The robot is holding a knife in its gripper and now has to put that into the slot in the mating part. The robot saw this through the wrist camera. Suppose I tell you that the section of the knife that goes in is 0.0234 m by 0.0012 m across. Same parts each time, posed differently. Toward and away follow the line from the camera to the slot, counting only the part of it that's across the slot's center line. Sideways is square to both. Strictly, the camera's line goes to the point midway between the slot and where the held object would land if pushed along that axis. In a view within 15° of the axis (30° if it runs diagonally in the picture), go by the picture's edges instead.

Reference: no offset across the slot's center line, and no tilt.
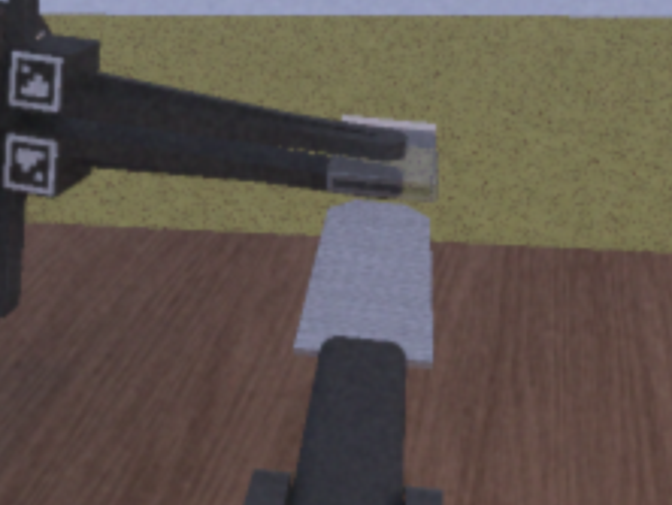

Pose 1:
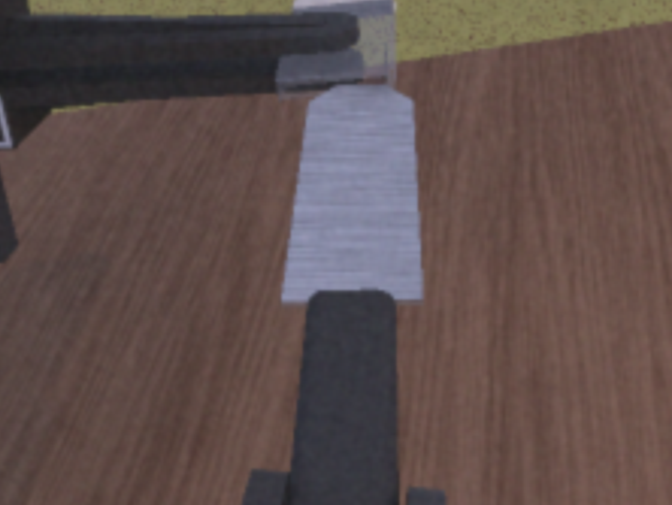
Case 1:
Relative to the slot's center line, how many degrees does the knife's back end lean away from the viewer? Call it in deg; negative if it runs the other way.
2

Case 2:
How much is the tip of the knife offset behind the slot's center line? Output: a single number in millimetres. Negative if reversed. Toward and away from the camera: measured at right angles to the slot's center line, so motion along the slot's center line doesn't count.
-0.6
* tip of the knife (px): (361, 86)
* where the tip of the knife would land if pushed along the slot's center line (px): (361, 85)

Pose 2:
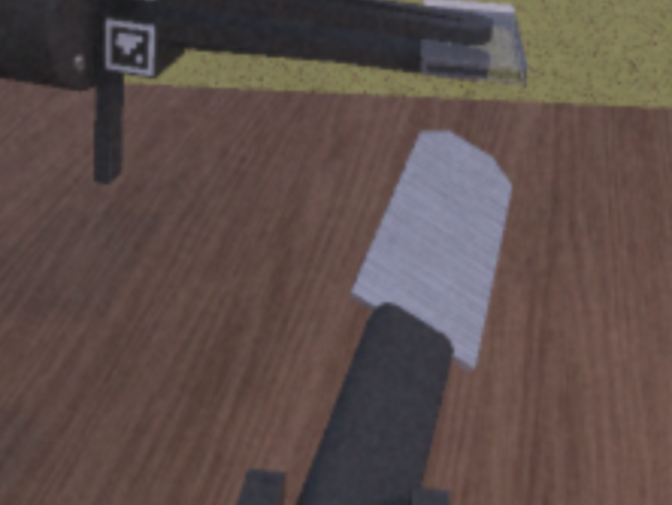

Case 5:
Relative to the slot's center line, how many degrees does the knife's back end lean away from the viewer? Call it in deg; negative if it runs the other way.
-1

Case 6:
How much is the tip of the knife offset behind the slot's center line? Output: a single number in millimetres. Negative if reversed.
5.8
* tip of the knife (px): (469, 144)
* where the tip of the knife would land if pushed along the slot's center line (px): (465, 93)

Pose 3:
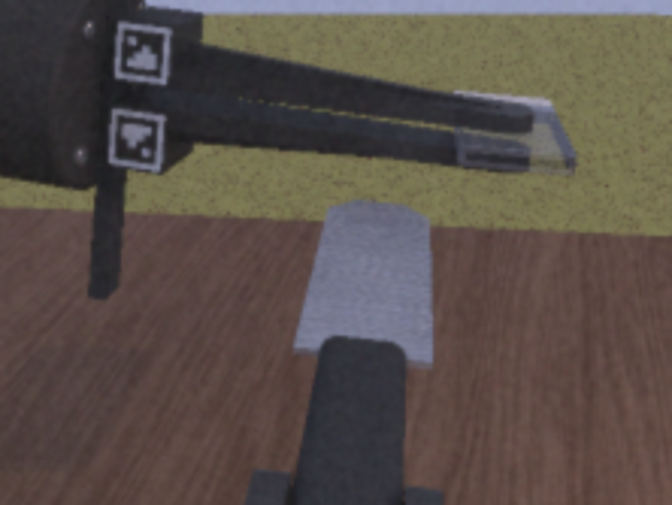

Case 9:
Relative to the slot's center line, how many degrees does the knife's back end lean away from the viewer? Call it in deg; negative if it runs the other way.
0

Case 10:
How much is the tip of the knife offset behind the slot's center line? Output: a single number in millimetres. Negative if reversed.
7.3
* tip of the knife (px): (380, 203)
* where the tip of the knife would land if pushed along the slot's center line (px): (380, 200)

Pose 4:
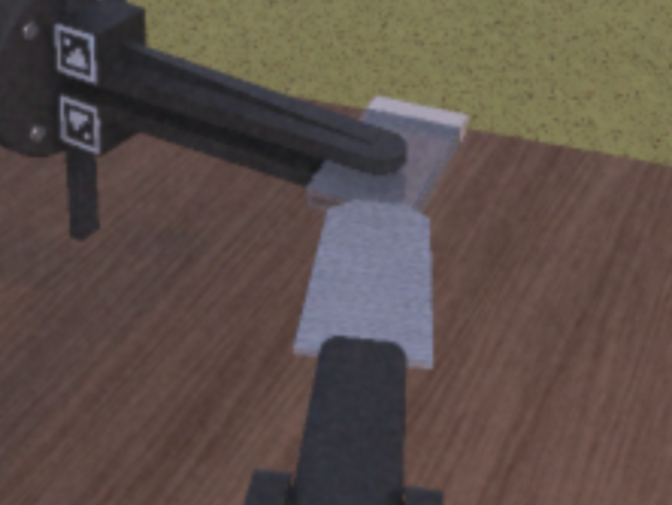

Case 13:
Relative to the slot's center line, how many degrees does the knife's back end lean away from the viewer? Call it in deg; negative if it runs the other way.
-20

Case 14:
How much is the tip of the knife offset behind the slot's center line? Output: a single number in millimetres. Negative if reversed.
-7.3
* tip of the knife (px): (380, 203)
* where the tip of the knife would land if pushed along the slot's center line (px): (382, 198)

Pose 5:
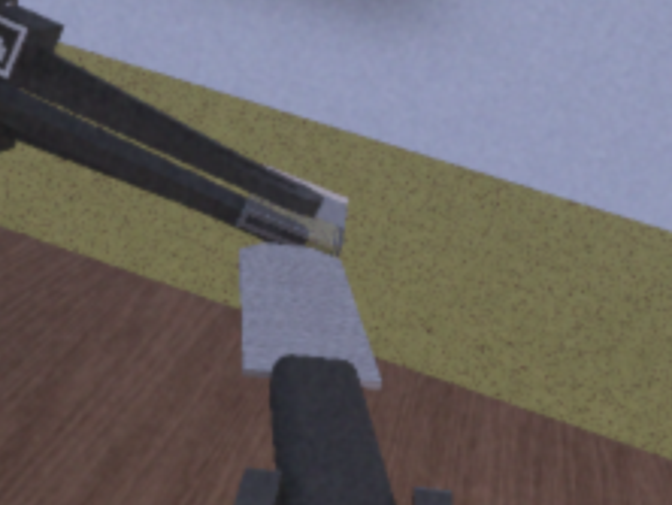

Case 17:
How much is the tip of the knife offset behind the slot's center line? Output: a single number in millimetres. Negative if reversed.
-4.1
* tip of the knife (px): (288, 246)
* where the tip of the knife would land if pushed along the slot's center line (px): (295, 221)

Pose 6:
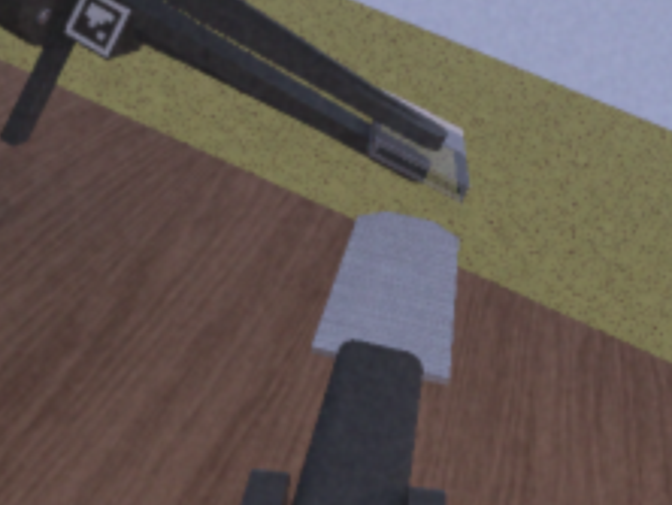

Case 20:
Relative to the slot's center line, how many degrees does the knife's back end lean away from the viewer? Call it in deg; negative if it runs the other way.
-2

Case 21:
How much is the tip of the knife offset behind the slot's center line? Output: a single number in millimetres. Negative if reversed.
3.0
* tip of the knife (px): (410, 217)
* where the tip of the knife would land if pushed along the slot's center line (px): (411, 182)

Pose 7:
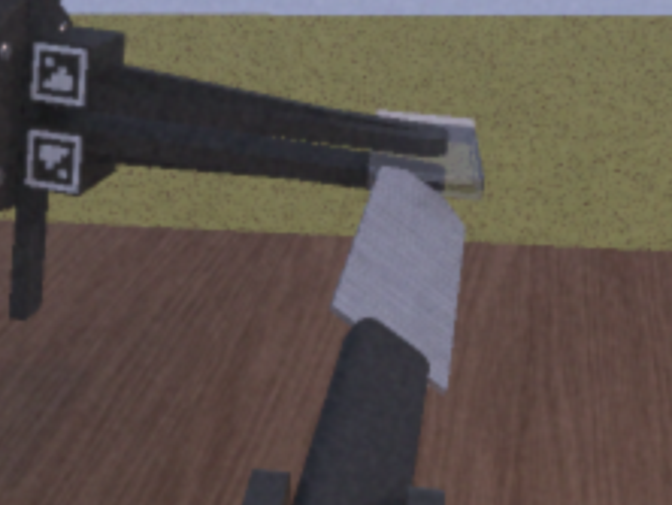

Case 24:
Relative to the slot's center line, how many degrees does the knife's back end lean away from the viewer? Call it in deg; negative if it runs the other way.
2

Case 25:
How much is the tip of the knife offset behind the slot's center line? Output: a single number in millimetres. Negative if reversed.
-0.2
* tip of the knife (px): (424, 185)
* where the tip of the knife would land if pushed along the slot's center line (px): (424, 184)
